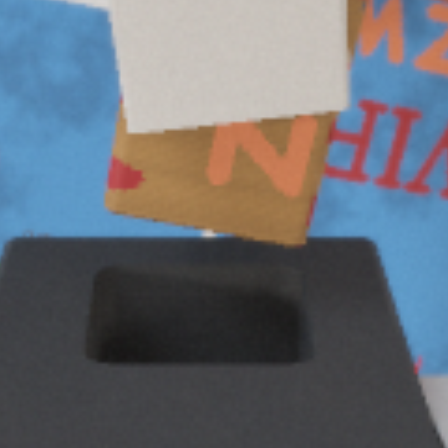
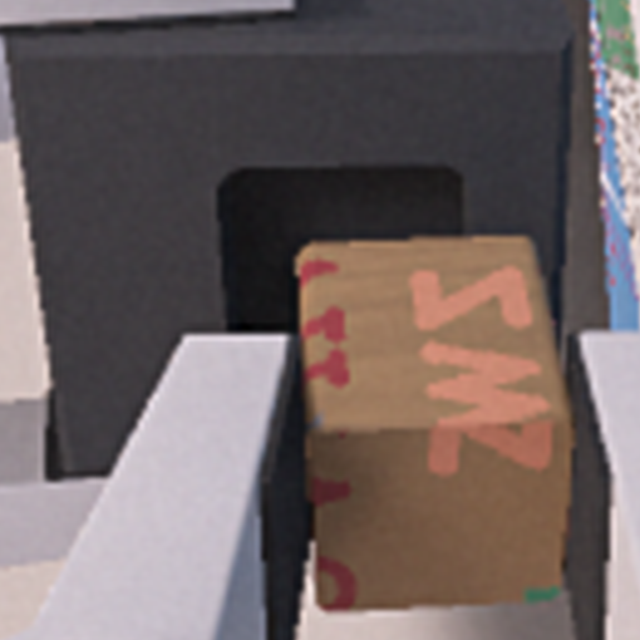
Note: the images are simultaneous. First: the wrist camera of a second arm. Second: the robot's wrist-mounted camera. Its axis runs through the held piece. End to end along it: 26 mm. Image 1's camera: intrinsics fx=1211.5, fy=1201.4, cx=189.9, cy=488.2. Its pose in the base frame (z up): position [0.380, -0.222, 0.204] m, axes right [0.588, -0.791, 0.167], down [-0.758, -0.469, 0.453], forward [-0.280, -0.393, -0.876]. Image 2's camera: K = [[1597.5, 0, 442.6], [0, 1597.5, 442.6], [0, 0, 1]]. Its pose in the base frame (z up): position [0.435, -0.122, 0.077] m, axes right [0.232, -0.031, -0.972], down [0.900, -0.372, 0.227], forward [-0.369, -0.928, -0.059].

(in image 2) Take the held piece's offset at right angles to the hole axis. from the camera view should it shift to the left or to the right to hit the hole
to the left
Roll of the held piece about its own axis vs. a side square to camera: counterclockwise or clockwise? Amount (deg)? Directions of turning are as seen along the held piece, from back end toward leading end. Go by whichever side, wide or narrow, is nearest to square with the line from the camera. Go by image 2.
clockwise, 6°
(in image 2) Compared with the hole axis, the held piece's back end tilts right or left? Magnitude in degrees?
right, 3°
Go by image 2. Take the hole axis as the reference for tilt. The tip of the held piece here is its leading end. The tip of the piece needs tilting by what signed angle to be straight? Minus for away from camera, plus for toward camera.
-11°
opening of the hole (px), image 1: (199, 310)
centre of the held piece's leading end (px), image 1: (203, 198)
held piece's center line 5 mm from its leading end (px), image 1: (212, 156)
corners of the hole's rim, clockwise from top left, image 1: (96, 264), (302, 264), (320, 364), (81, 364)
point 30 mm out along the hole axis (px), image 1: (201, 42)
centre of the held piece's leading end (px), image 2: (417, 332)
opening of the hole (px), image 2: (346, 283)
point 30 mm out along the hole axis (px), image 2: (341, 428)
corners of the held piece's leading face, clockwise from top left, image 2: (297, 242), (536, 232), (525, 413), (307, 424)
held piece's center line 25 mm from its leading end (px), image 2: (440, 510)
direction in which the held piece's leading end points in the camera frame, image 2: [-0.09, -0.66, 0.75]
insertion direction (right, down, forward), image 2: [-0.04, -0.51, 0.86]
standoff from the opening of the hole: 10.8 mm
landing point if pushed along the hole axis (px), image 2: (414, 285)
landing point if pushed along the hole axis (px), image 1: (203, 284)
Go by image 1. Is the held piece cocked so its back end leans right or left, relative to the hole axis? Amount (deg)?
right, 11°
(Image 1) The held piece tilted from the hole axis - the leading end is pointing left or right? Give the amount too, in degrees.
left, 11°
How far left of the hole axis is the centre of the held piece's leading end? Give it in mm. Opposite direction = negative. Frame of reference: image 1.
-0.4
